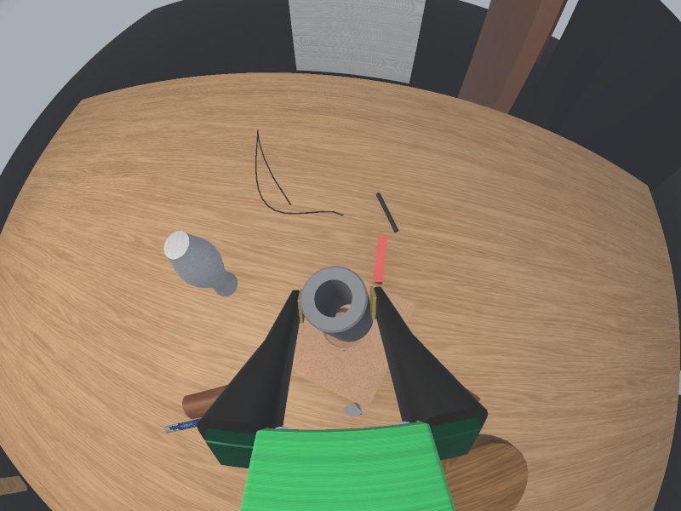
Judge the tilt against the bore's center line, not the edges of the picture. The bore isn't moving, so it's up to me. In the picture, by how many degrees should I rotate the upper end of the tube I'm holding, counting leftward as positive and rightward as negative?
-9°
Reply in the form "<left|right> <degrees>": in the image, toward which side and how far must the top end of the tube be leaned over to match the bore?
right 9
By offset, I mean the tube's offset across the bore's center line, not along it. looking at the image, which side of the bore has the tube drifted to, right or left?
right
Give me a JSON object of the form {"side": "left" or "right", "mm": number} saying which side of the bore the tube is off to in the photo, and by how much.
{"side": "right", "mm": 3.2}
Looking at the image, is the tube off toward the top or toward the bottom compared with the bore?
It's off toward the bottom of the image.
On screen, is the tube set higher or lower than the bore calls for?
lower
